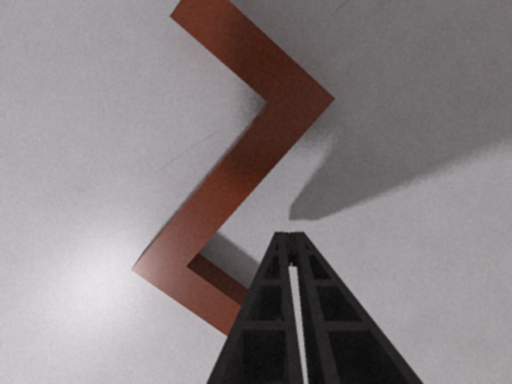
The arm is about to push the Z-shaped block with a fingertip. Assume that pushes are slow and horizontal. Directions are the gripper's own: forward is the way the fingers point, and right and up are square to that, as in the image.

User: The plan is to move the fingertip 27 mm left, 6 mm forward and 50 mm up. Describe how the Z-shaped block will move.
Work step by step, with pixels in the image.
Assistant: The push goes from [289, 237] to [217, 107].
In the image, it goes mostly up.
The center of mass is at [226, 185].
The push's line passes right of the center of mass.
Pushing up, right of the center of mass, turns it counterclockwise.
Answer: It slides, and turns counterclockwise by about 20° (seen from above).
